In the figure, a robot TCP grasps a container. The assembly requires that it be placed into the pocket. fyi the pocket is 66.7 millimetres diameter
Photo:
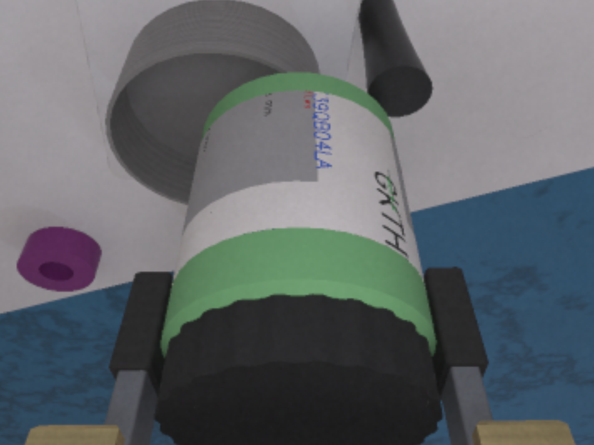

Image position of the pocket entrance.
[217, 139]
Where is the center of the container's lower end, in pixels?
[298, 144]
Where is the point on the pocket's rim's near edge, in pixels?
[215, 53]
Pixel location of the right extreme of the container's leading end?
[385, 149]
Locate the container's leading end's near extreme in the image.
[305, 74]
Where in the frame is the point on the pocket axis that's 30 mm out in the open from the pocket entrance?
[208, 214]
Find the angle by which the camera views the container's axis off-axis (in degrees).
44 degrees
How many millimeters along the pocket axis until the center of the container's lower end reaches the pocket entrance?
4.5 mm
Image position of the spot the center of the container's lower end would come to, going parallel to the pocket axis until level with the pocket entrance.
[297, 134]
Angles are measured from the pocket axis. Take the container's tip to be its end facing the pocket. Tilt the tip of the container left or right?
Left
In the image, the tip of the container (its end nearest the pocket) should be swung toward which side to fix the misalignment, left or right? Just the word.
left
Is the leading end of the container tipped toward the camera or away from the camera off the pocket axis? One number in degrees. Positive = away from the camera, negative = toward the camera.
0
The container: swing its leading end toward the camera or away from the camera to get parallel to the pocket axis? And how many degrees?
0 degrees
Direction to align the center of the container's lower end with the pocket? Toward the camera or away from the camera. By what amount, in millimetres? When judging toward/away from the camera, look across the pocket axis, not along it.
Away, 3.4 mm
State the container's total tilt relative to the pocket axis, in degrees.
2 degrees
